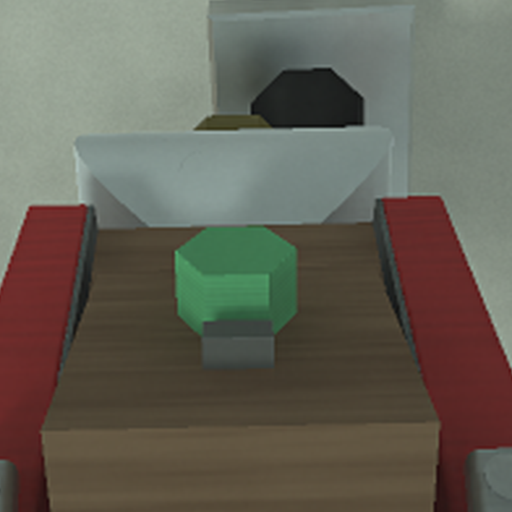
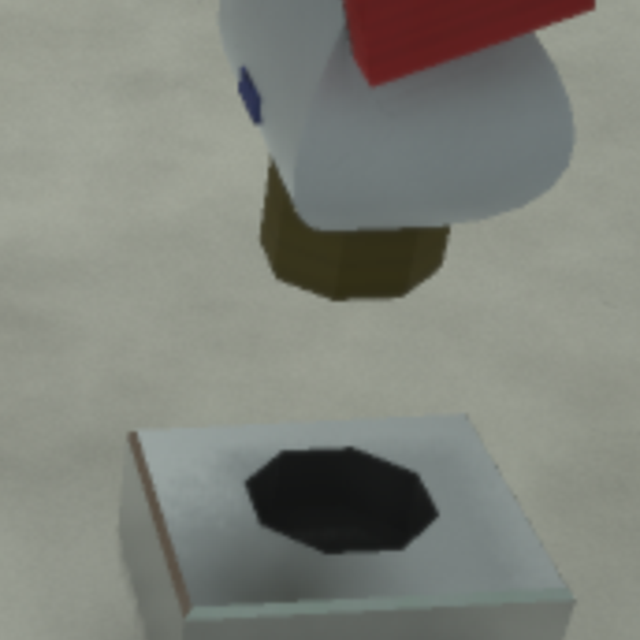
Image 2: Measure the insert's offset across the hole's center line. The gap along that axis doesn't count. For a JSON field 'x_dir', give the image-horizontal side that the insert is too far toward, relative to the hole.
left

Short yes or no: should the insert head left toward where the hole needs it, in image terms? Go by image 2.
No

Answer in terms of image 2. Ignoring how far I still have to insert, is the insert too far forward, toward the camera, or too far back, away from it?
It's too far back.
